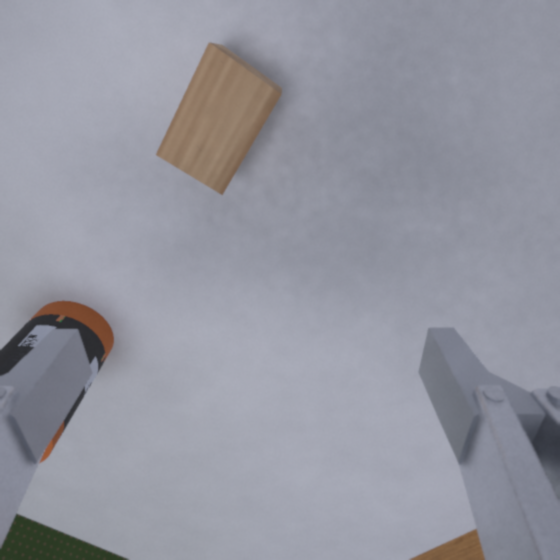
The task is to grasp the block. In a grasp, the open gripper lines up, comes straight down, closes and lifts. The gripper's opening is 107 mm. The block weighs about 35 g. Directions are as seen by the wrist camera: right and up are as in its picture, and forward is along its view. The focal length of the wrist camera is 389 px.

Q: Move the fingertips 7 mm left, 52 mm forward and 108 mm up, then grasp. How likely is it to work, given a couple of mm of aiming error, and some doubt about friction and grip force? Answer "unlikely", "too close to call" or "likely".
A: likely

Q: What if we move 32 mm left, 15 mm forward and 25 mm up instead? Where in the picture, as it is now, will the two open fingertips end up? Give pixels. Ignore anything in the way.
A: (16, 275) and (317, 273)

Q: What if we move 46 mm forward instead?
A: (138, 332) and (383, 331)
